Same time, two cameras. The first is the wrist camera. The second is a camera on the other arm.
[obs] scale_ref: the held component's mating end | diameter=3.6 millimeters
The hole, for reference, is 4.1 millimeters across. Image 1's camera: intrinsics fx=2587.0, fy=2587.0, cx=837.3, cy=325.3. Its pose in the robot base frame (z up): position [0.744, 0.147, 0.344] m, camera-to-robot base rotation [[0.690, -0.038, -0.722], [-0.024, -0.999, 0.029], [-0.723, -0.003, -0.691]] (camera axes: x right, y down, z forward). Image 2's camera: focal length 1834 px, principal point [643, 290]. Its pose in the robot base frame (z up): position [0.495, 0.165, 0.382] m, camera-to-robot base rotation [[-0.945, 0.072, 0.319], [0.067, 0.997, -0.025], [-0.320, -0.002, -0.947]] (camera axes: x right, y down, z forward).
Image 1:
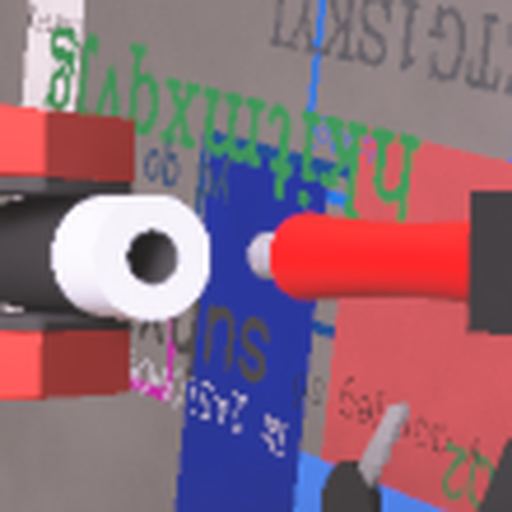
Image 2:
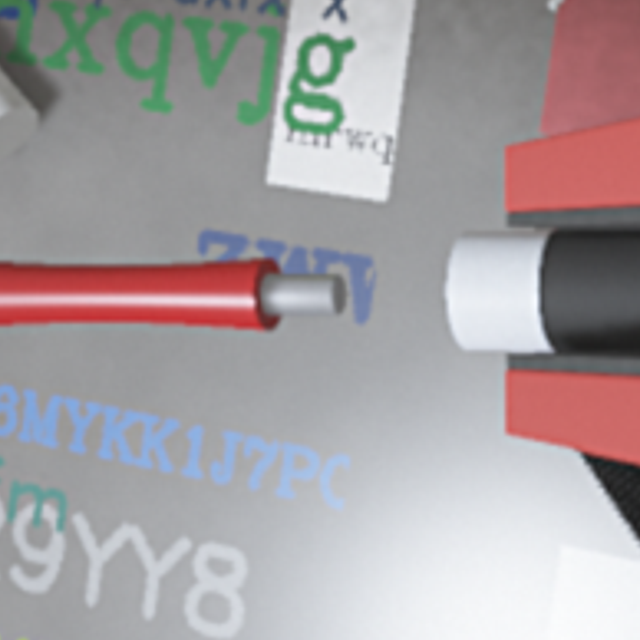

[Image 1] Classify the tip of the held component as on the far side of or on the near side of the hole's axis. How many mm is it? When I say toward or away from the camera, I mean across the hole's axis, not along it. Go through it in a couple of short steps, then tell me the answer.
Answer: Image 1: tip at [269, 255], hole at [152, 257]
Image 2: tip at [339, 294], hole at [469, 290]
Let g be the gap along the axis, d the offset away from image 1's camera, and s the offset downward in image 1
s ≈ -0.4 mm
In image 1 it looks 8.6 mm out along the axis: 0.43 g + 0.9 d = 8.6
In image 2 it looks 11.3 mm out along the axis: 0.94 g - 0.35 d = 11.3
Solving: g = 13.2 mm, d = 3.2 mm
Answer: 3.2 mm to the far side
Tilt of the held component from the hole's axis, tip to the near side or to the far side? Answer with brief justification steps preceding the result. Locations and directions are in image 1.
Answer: Tip at [269, 255]
30 mm back along its center line: [470, 262]
If it were straight, that would be at [481, 261]
The difference has a component of 10.5 px to the near side
At about 12.64 px/mm, that's 10.5 / 12.64 = 0.8 mm
Its tail end leans asin(0.8 / 30) = 2° that way, so its tip points to the far side
Answer: Far side
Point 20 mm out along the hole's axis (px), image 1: [273, 260]
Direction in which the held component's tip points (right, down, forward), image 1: [-0.62, -0.04, 0.78]
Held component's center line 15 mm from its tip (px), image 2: [182, 294]
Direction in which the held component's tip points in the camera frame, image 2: [0.97, 0.00, -0.24]
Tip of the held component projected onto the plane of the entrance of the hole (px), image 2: [482, 294]
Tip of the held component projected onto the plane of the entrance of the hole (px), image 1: [190, 253]
